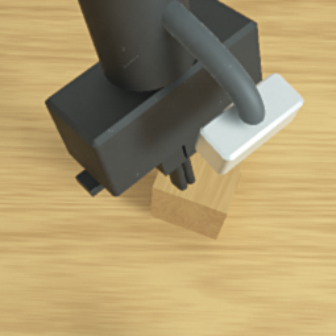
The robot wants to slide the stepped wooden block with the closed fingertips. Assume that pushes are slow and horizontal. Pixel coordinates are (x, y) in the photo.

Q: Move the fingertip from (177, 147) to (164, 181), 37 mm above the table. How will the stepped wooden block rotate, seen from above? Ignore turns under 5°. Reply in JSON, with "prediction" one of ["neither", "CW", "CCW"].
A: {"prediction": "CCW"}
